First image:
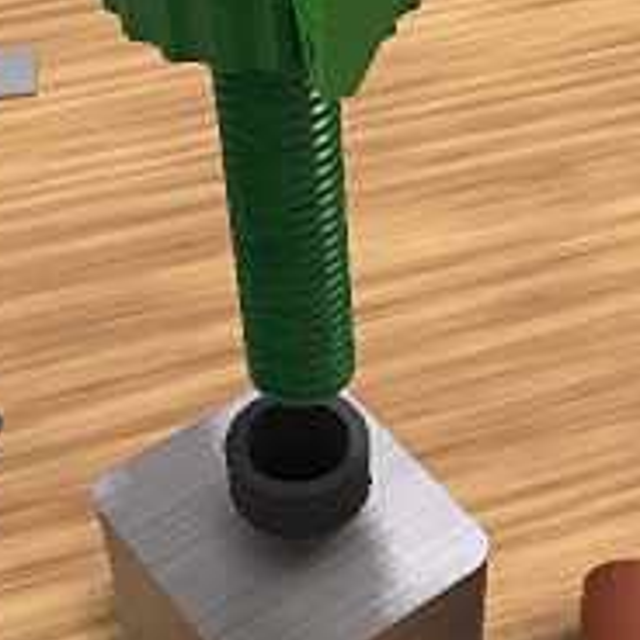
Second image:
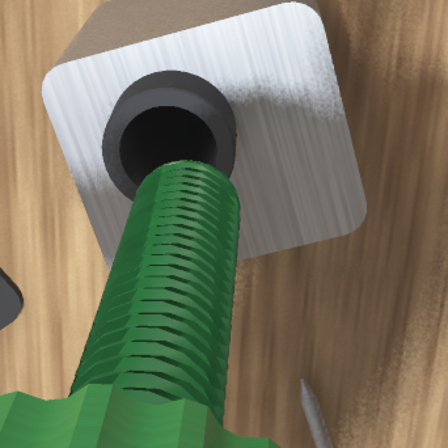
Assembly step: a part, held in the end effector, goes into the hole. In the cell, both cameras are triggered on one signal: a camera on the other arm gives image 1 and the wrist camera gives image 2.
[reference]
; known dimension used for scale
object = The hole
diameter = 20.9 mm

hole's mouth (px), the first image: (297, 440)
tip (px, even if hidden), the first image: (301, 368)
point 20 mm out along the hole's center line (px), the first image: (292, 374)
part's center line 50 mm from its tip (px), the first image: (283, 163)
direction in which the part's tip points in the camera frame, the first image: [-0.01, 0.70, 0.72]
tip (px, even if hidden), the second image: (188, 207)
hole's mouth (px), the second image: (168, 152)
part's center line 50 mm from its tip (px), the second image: (155, 364)
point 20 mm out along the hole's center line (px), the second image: (159, 190)
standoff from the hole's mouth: 28 mm
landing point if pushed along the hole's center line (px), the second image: (197, 152)
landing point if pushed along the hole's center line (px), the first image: (308, 463)
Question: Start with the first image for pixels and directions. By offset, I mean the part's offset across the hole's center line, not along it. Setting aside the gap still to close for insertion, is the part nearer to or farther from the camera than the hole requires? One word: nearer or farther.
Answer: nearer
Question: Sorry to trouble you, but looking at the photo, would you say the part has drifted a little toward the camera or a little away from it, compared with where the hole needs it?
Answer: toward
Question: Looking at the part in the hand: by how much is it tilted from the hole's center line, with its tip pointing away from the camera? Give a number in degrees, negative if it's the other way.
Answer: -1
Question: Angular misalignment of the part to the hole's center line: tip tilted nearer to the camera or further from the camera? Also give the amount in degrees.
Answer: nearer, 1 degree
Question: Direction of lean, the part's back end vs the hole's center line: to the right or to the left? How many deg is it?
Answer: left, 1 degree
